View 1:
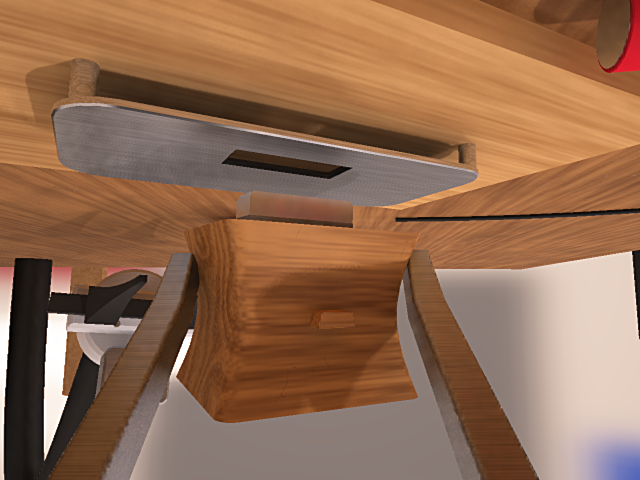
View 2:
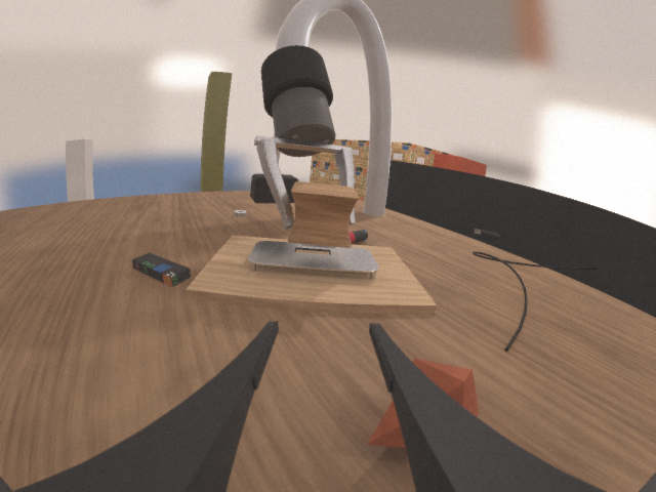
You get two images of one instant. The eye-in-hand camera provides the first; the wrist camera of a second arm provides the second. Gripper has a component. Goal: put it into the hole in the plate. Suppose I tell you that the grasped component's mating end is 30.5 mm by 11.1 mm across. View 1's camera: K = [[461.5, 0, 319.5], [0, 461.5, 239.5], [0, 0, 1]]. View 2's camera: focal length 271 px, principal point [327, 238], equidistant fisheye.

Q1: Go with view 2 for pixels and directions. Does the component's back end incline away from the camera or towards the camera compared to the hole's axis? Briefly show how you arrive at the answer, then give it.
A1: If it were straight, the component would be seen about 71° from end-on
It's seen about 67° from end-on
Its back end leans 71 - 67 = 4° towards the camera, so its tip points away from the camera
Answer: towards
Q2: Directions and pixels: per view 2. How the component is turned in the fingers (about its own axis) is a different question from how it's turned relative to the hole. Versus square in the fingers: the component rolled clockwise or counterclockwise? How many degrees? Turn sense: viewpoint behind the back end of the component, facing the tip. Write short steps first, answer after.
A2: Across its tip, its midline runs from [302, 243] to [334, 246]
Square in the fingers, that would run from [304, 246] to [332, 243]
So it's rolled about 29° clockwise
Answer: clockwise, 29 degrees
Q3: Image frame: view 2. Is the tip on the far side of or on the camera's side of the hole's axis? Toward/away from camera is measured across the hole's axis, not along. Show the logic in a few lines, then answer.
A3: View 2: tip at [318, 244], hole at [312, 251]
View 1: tip at [296, 198], hole at [287, 165]
Let g be the gap along the axis, d the offset away from view 2's camera, and s the offset to the right in view 2
s ≈ 4.5 mm
In view 2 it looks 5.9 mm out along the axis: 0.94 g + 0.35 d = 5.9
In view 1 it looks 9.0 mm out along the axis: 0.96 g - 0.26 d + 0.12 s = 9.0
Solving: g = 7.7 mm, d = -3.9 mm
Answer: camera's side
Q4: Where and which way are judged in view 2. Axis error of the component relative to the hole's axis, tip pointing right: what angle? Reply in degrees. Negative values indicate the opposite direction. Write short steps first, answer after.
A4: Tip at [318, 244]
50 mm back along its center line: [324, 190]
If it were straight, that would be at [323, 189]
The difference has a component of 0.8 px right
At about 1.19 px/mm, that's 0.8 / 1.19 = 0.7 mm
Its back end leans asin(0.7 / 50) = 1° that way, so its tip points left
Answer: -1
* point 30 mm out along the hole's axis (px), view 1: [286, 277]
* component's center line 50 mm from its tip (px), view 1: [290, 381]
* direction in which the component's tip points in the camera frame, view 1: [0.03, -1.00, 0.07]
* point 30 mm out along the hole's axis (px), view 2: [315, 219]
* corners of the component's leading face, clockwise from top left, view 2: [302, 241], [334, 244], [334, 248], [302, 245]
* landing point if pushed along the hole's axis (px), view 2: [317, 253]
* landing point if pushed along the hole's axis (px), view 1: [296, 171]
